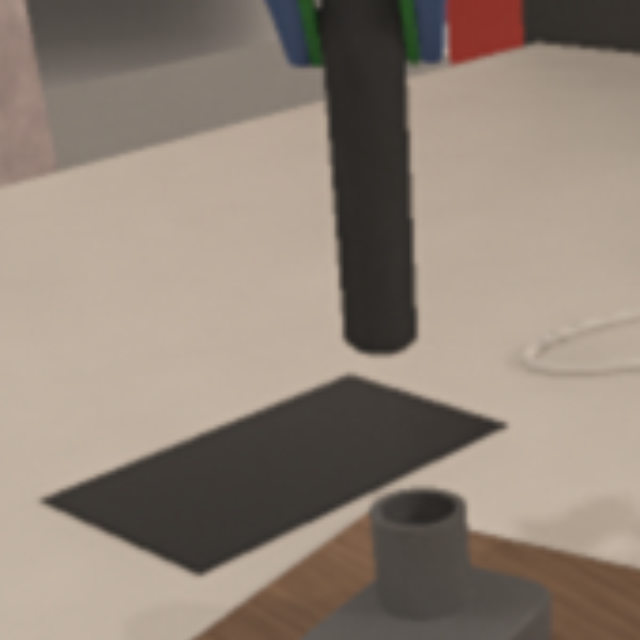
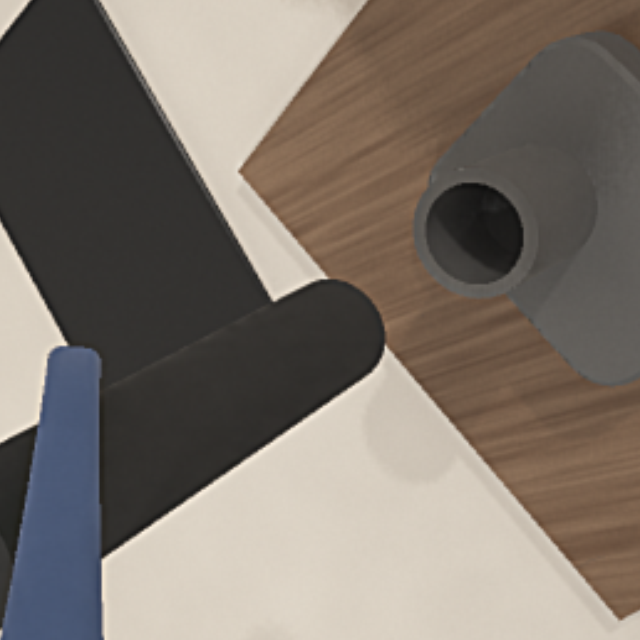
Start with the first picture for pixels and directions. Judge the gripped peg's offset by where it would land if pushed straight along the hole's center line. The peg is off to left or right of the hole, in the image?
Left

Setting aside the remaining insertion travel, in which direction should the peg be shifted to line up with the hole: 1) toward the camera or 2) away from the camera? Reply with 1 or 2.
2

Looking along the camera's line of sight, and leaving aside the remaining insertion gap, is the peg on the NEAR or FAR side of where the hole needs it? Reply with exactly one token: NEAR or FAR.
NEAR

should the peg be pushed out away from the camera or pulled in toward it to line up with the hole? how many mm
pushed out away from the camera, 1 mm

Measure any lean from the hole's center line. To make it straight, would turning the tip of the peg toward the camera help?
Yes
